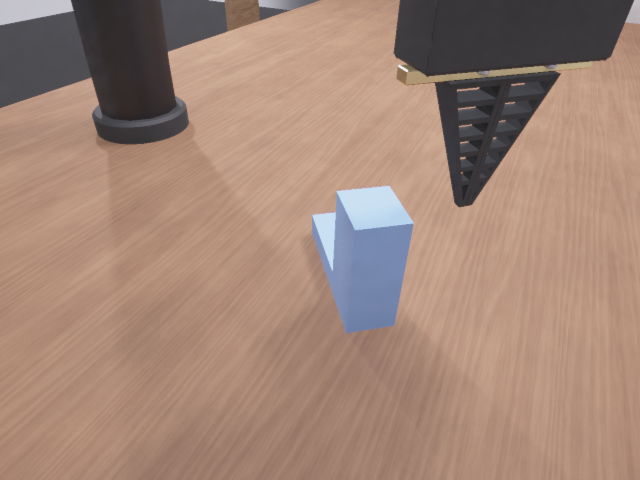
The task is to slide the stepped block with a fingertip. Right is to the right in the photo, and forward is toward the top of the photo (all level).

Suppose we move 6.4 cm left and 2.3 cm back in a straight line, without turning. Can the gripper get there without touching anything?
No.
